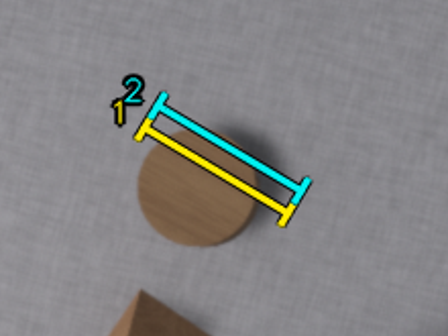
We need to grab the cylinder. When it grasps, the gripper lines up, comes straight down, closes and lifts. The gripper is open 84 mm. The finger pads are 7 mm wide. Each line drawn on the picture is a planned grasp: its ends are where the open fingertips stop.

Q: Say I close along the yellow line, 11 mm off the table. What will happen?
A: It's held firmly, and lifts cleanly.
